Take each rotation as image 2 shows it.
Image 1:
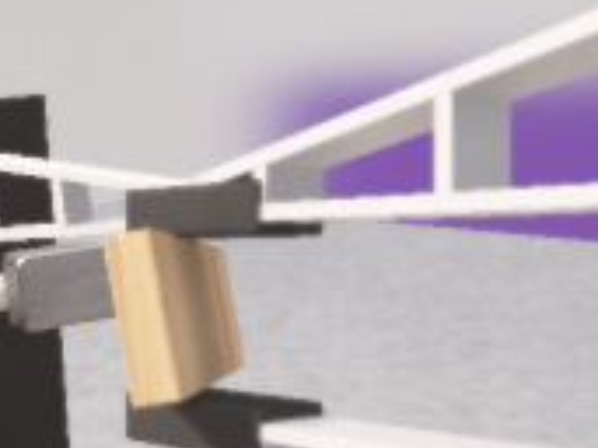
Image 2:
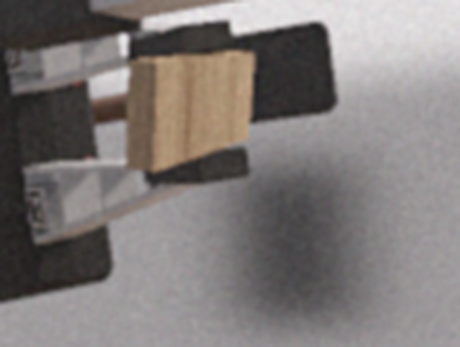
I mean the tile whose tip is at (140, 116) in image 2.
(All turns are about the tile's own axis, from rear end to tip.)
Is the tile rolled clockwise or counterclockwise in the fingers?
Clockwise
